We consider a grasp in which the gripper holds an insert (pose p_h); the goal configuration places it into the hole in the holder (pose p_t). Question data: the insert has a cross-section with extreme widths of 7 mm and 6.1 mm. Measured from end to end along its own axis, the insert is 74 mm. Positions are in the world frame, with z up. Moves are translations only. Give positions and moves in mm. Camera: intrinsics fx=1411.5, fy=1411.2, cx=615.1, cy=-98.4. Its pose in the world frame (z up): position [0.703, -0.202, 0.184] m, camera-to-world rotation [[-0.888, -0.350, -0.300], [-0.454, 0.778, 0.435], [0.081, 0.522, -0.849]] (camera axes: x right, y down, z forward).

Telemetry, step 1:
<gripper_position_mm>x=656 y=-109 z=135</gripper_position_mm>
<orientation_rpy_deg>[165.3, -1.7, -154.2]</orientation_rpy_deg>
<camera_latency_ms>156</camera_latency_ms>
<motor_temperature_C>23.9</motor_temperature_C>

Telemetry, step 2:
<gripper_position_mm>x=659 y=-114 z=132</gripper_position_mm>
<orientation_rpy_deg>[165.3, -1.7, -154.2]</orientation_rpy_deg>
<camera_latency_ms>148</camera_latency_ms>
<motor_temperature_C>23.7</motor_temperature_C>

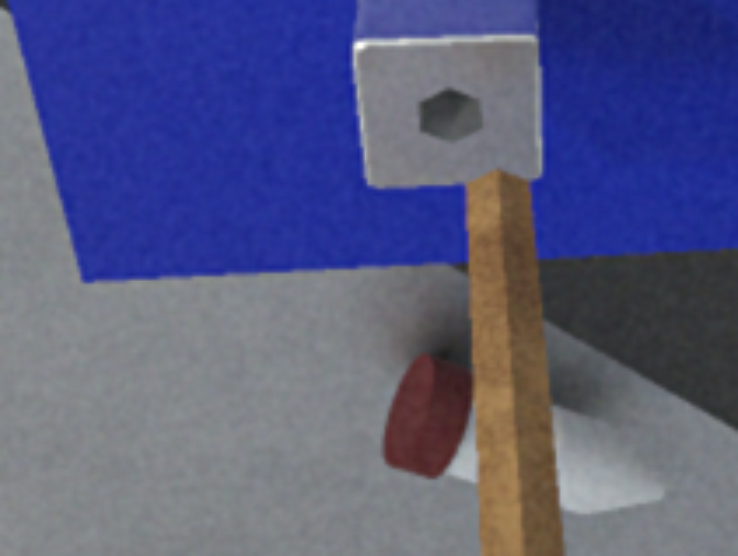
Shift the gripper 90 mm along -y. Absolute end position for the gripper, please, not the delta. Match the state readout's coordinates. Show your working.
Now at x=659 y=-114 z=132
Move by x=0 y=-90 z=0
x: 659 + 0 = 659
y: -114 - 90 = -204
z: 132 + 0 = 132
Answer: x=659 y=-204 z=132

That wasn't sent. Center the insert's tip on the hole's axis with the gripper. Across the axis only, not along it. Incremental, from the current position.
x=4 y=2 z=0
